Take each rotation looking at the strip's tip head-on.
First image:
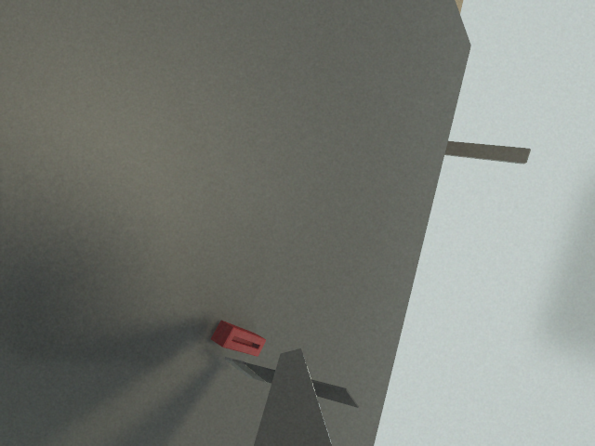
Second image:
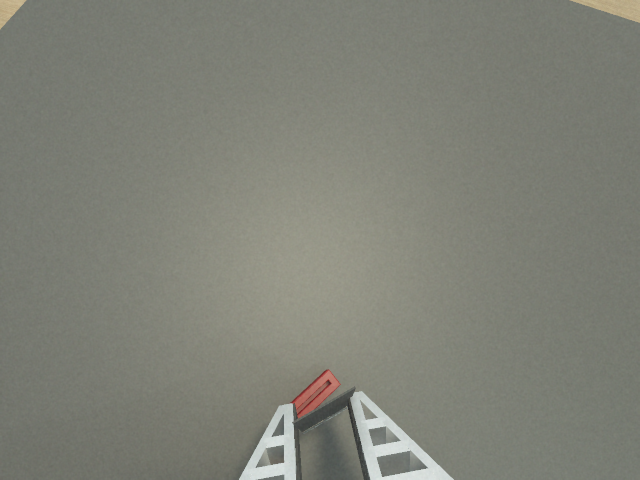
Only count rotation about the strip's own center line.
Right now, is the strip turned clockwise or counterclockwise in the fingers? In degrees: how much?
clockwise, 18 degrees
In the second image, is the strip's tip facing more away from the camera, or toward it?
away
